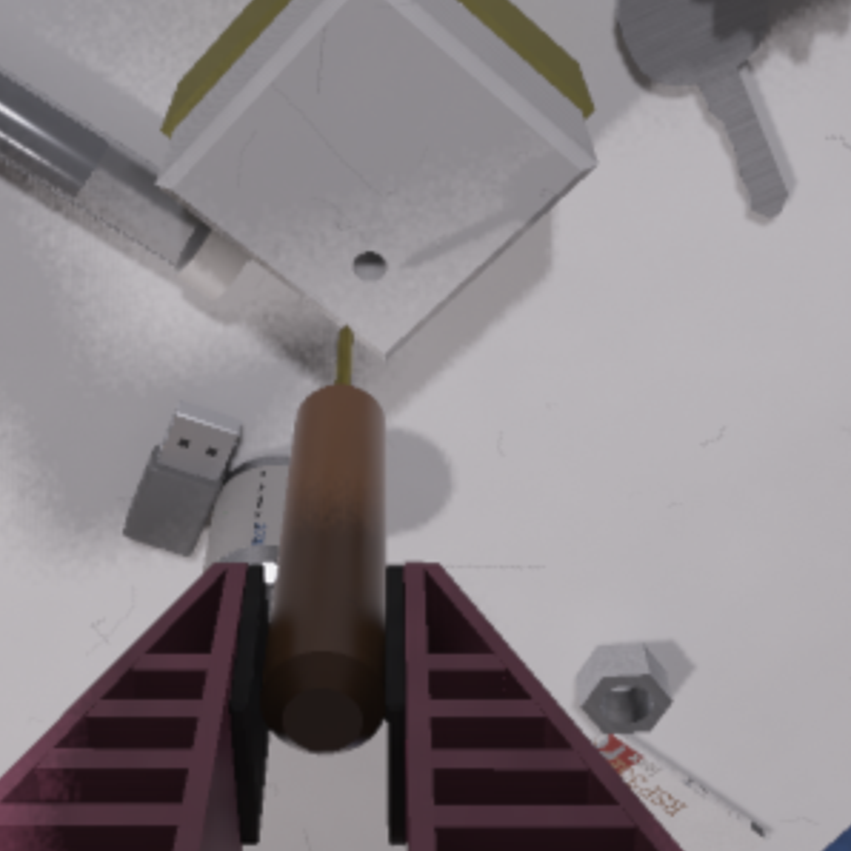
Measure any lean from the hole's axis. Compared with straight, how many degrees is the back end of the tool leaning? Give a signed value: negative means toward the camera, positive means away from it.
-7°
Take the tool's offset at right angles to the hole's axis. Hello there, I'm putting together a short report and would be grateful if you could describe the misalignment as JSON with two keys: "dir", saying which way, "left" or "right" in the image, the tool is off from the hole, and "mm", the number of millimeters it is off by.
{"dir": "left", "mm": 2.9}
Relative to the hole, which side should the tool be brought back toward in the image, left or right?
Right
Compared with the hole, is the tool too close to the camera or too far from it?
Too far
